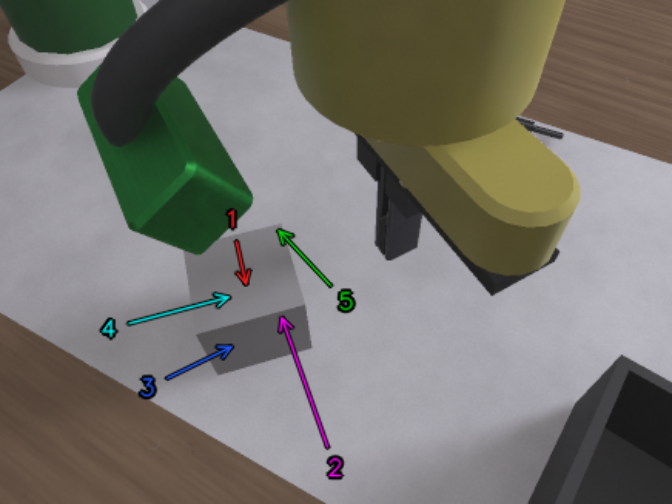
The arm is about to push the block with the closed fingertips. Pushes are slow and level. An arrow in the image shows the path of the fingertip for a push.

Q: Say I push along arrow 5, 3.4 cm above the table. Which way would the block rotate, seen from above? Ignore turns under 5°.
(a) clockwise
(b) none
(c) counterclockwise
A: c
